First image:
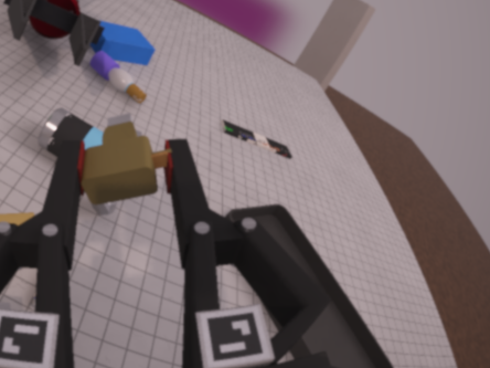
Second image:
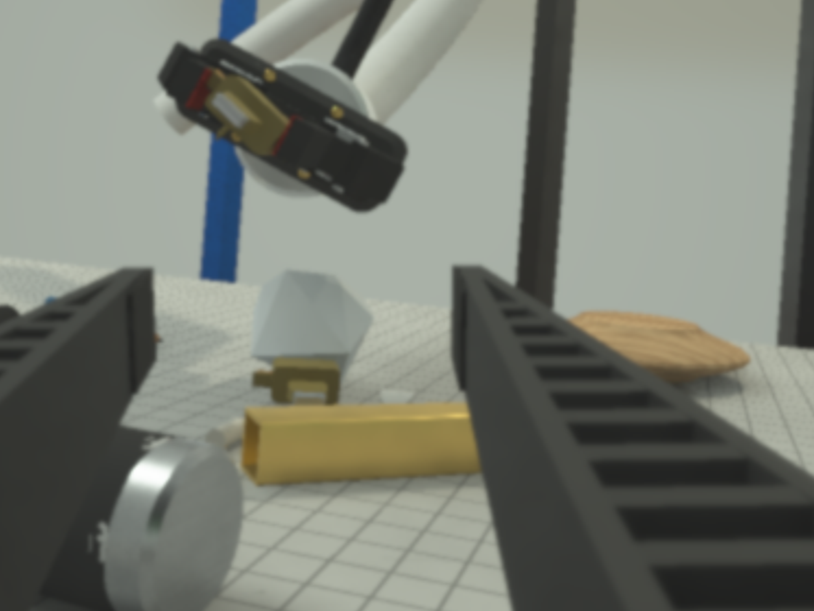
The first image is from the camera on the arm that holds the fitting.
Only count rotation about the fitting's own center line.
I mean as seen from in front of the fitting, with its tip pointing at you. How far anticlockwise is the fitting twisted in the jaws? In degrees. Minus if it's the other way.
-15
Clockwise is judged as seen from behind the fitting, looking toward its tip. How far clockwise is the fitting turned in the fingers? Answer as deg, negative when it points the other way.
-15
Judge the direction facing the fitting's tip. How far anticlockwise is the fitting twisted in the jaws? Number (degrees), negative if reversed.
-15
